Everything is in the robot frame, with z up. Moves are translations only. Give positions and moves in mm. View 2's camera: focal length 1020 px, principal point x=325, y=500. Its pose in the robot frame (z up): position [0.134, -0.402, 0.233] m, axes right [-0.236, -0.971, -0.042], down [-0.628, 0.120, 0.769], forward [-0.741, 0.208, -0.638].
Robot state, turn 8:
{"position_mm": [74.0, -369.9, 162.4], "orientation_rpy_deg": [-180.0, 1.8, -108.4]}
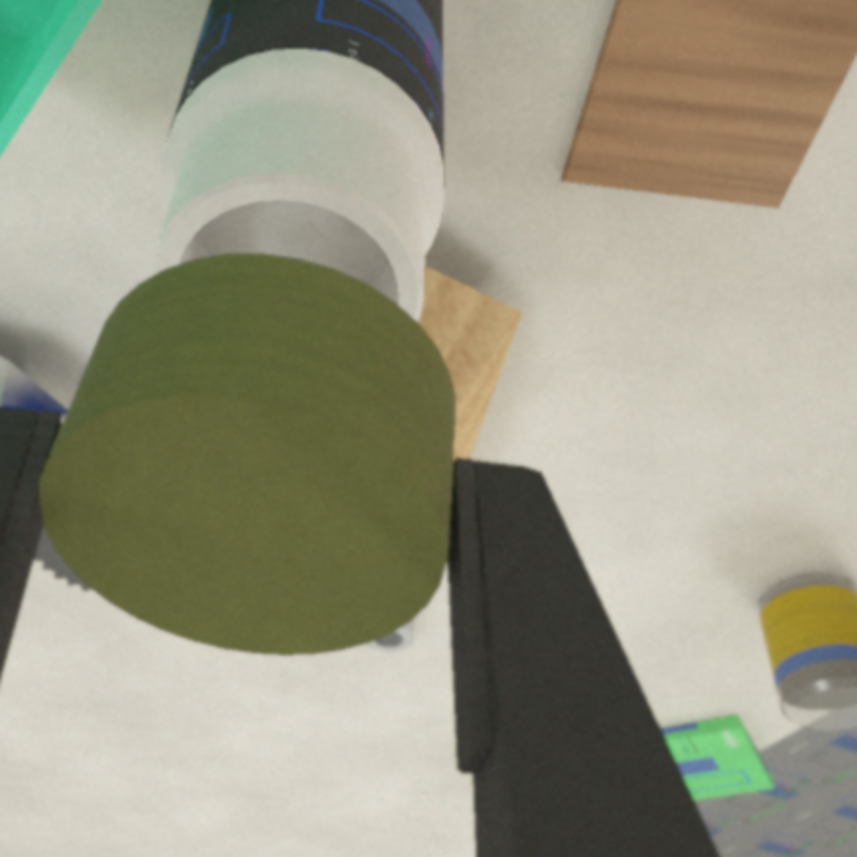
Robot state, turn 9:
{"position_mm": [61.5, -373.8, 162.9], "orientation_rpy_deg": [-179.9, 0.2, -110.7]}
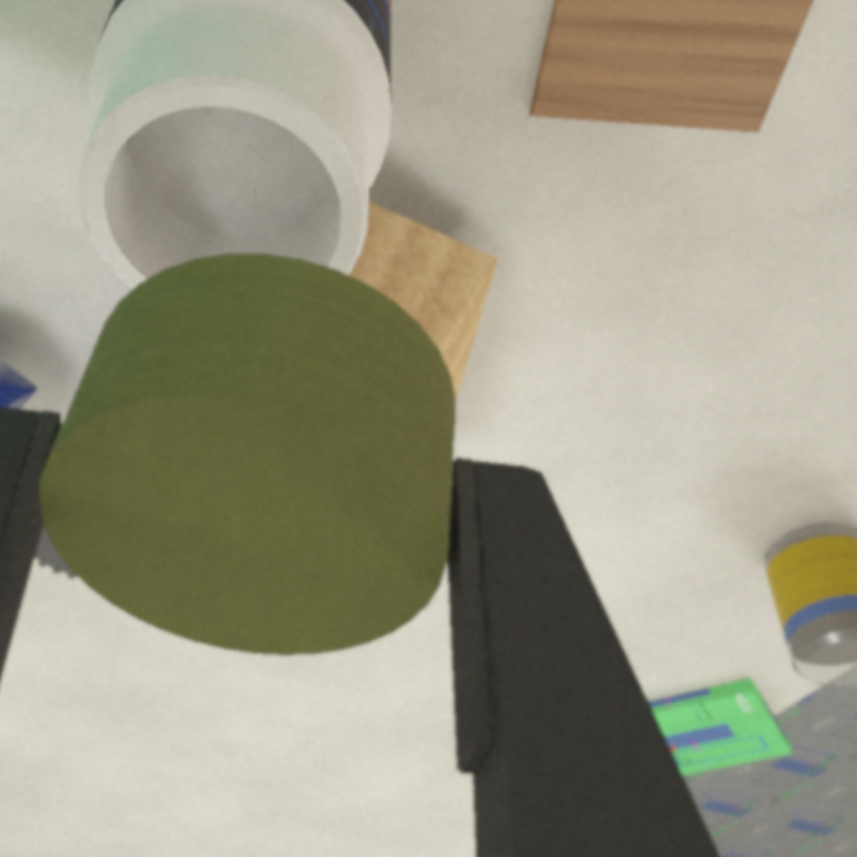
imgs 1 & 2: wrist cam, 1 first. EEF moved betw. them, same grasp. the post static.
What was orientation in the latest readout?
[-179.9, 0.2, -110.7]
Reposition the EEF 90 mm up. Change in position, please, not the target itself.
[0.0, 0.0, 90.0]
